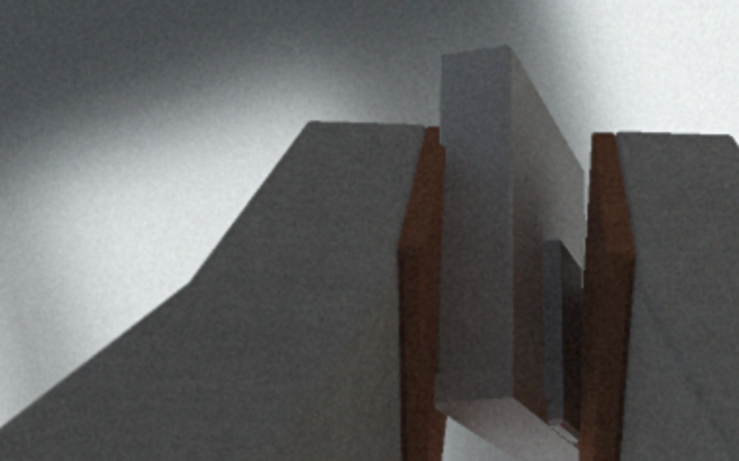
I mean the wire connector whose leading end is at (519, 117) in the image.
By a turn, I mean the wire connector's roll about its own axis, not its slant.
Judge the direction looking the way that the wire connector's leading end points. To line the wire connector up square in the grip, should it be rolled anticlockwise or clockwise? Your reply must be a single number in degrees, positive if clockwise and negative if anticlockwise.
16
